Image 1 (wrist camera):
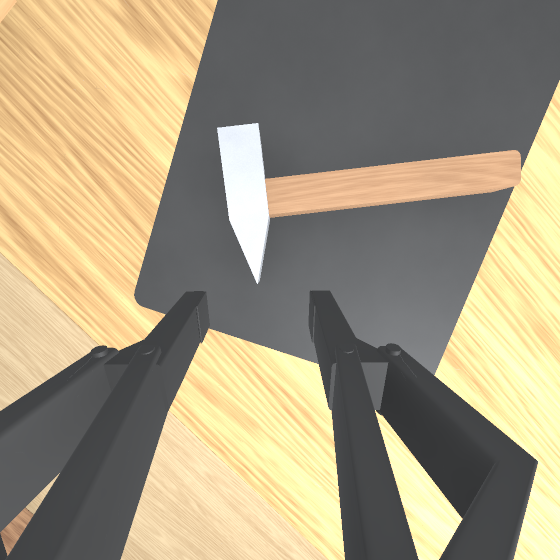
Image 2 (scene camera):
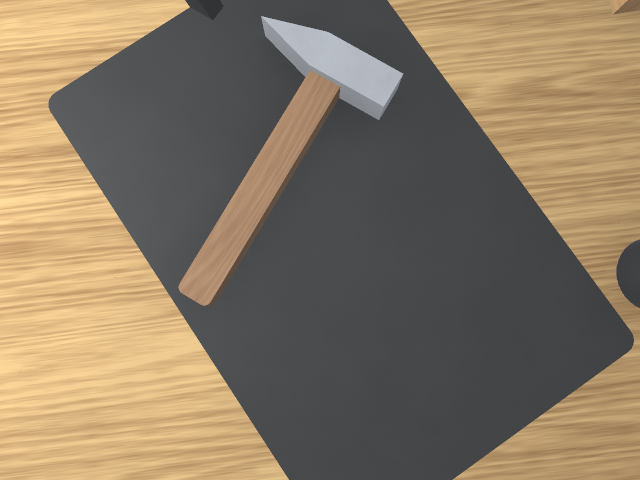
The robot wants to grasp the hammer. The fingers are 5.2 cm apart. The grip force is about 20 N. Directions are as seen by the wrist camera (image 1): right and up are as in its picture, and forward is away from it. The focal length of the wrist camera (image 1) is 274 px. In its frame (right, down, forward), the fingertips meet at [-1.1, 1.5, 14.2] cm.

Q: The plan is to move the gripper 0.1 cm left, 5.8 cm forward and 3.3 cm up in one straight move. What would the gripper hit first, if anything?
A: Nothing
